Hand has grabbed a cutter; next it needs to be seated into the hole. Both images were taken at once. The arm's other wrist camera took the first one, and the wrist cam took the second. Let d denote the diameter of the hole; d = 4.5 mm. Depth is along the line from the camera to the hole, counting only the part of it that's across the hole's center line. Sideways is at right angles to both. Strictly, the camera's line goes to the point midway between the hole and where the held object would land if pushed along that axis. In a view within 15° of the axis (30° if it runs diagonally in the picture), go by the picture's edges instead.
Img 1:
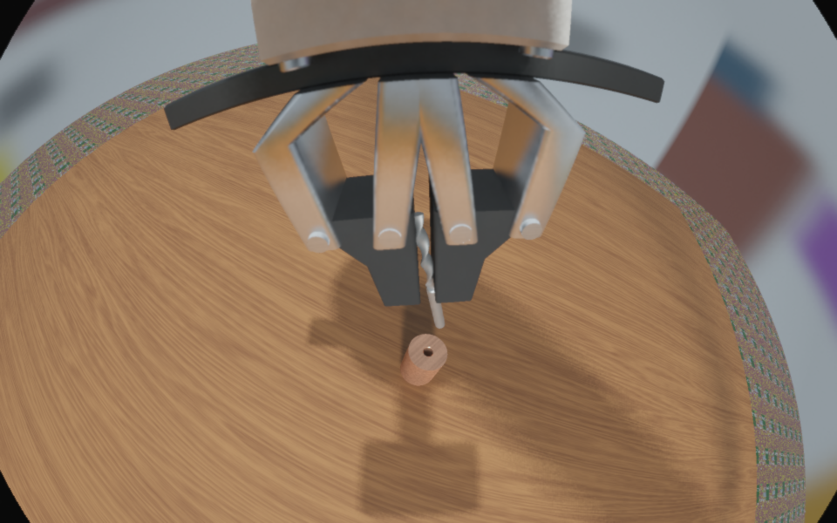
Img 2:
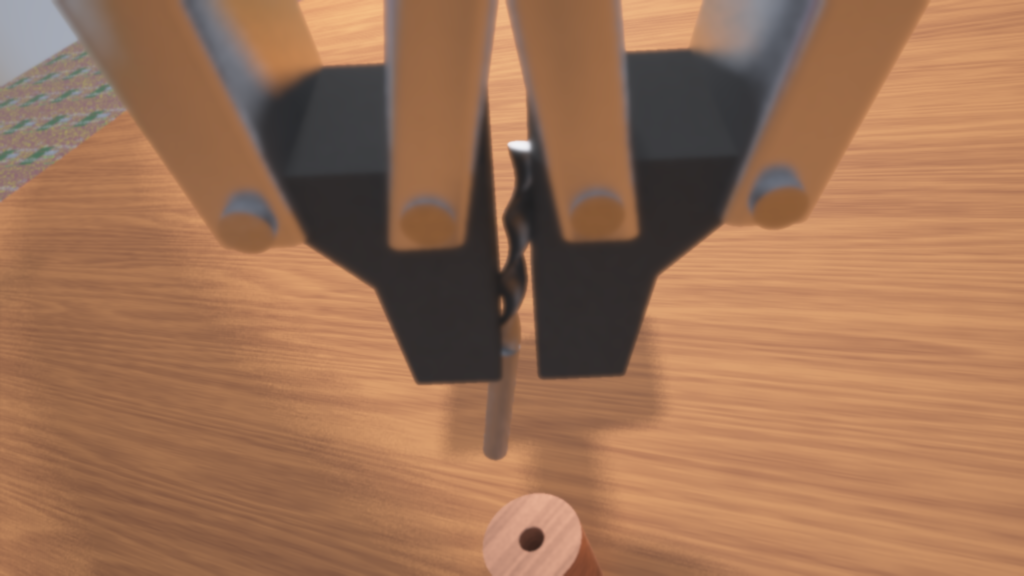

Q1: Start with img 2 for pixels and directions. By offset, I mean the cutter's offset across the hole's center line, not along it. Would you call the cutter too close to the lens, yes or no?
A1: Yes
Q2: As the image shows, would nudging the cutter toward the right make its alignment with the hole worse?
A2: Yes
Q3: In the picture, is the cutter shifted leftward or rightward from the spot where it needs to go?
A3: It's shifted rightward.
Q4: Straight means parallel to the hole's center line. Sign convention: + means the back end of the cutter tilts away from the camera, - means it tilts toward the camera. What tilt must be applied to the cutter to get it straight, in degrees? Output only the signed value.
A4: +10
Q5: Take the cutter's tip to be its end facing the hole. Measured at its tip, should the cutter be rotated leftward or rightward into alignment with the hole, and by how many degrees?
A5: Rightward, 19°
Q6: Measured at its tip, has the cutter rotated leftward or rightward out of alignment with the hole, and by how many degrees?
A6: Leftward, 19°
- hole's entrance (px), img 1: [428, 351]
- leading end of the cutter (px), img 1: [440, 324]
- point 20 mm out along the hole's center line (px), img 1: [440, 331]
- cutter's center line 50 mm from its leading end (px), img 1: [417, 219]
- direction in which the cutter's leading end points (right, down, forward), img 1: [0.15, 0.65, 0.75]
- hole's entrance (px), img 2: [531, 539]
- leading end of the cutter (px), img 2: [495, 451]
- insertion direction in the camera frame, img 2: [0.29, 0.73, 0.62]
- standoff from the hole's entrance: 25.4 mm
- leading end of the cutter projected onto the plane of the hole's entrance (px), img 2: [540, 537]
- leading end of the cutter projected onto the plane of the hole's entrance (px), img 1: [424, 351]
